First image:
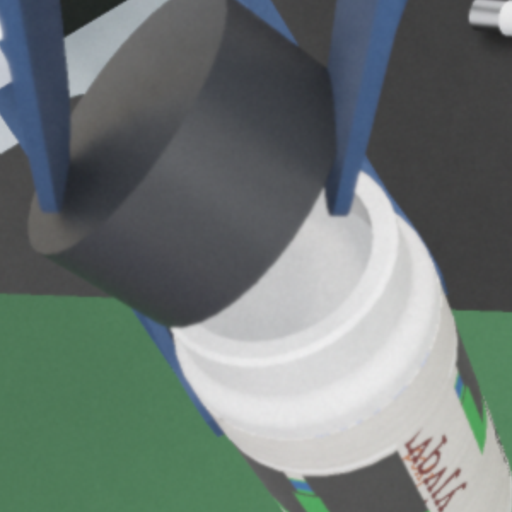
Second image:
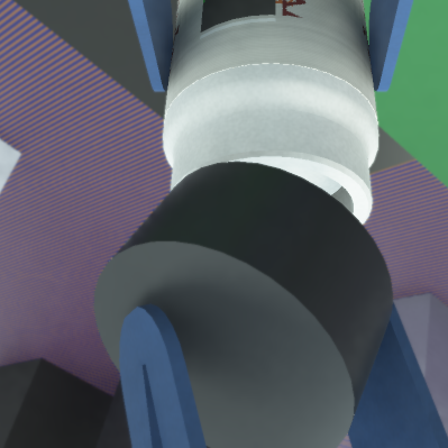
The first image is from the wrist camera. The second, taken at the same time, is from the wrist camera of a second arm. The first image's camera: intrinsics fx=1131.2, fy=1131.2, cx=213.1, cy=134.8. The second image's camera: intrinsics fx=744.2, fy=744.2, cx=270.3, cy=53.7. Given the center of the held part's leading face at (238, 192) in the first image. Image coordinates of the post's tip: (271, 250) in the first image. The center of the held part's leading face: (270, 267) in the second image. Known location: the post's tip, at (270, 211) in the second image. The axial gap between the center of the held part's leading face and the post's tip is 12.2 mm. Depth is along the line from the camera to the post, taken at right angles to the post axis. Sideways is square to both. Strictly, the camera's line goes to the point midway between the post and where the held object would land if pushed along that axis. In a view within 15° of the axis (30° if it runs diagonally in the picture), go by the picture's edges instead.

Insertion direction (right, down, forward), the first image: [0.35, 0.64, 0.69]
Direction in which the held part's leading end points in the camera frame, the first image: [0.76, 0.53, 0.37]
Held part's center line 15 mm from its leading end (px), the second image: (233, 330)
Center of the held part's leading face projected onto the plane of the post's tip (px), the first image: (265, 241)

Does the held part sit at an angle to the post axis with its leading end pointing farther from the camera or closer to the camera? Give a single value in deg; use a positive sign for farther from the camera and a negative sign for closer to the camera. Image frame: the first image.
-19

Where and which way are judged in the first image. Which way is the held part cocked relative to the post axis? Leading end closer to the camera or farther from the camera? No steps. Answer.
Closer
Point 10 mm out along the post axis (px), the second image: (270, 261)

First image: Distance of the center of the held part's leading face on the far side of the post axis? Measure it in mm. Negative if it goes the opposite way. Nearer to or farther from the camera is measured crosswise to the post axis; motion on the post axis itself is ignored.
2

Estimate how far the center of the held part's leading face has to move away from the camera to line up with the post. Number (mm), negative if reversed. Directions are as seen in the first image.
-2
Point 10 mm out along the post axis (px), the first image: (250, 211)
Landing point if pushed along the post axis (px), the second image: (270, 205)
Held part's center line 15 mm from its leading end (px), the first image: (157, 137)

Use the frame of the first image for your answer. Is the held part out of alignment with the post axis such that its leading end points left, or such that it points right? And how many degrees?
25 degrees right

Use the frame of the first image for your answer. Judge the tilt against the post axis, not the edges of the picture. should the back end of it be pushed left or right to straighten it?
right
